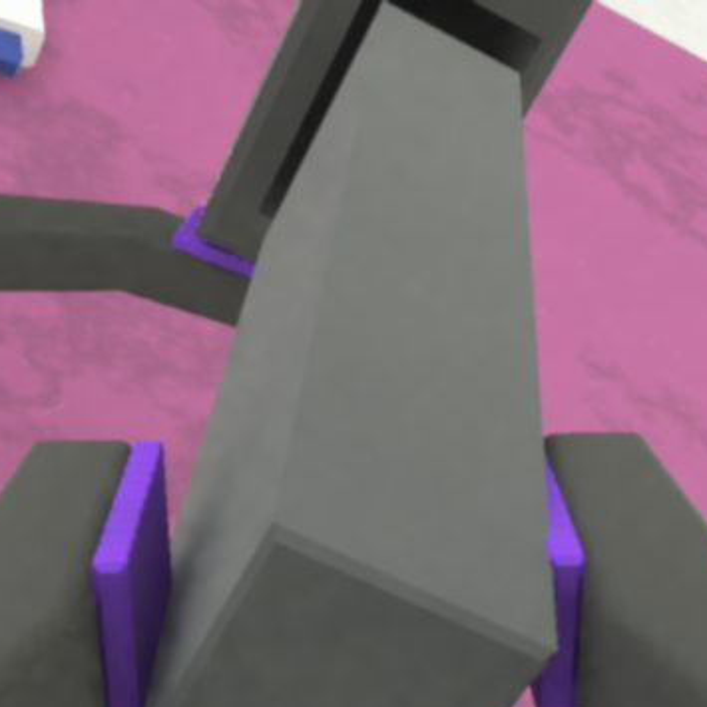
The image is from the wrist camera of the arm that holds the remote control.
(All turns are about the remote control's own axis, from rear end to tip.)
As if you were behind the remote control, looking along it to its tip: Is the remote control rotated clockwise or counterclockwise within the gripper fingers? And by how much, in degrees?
clockwise, 27.1°
